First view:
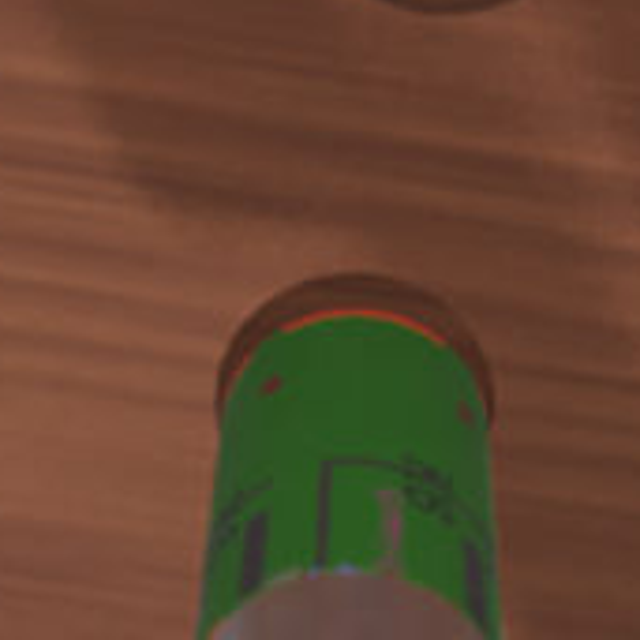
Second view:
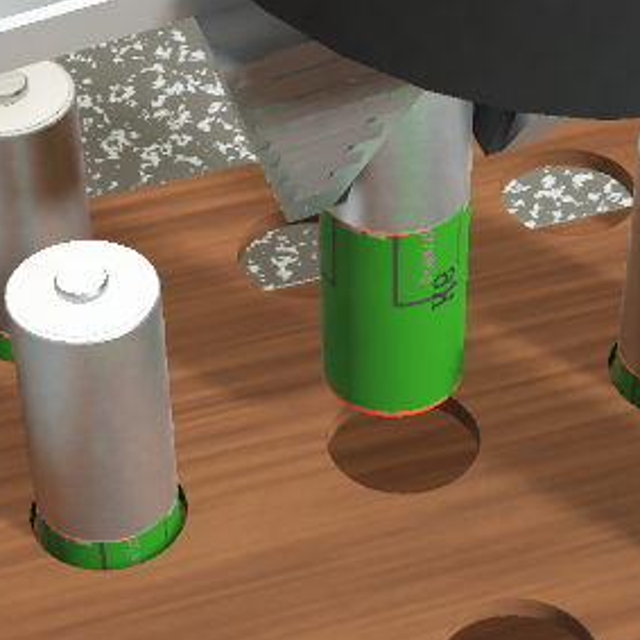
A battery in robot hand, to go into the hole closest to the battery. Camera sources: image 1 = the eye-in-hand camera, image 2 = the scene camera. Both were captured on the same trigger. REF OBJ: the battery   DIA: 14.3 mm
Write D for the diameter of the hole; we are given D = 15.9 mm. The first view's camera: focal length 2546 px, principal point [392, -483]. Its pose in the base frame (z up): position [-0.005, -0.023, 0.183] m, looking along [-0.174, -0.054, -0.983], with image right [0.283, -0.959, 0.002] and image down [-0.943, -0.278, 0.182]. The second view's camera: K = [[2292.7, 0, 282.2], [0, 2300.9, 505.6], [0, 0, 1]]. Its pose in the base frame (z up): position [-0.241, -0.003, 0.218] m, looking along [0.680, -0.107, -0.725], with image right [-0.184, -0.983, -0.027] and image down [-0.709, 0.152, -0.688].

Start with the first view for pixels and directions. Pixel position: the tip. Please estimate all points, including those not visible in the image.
[354, 429]
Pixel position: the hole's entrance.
[354, 403]
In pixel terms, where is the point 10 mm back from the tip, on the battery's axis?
[351, 537]
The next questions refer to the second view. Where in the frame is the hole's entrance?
[403, 438]
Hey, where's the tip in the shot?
[392, 369]
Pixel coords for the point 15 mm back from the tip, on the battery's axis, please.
[393, 256]
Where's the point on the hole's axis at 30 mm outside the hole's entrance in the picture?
[406, 210]
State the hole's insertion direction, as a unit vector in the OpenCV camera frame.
[0.03, 0.69, 0.72]
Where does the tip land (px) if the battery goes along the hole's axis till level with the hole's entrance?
[391, 422]
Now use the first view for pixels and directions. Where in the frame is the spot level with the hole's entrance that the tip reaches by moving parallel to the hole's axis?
[355, 359]
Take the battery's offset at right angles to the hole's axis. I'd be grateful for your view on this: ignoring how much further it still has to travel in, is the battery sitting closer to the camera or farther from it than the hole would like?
closer
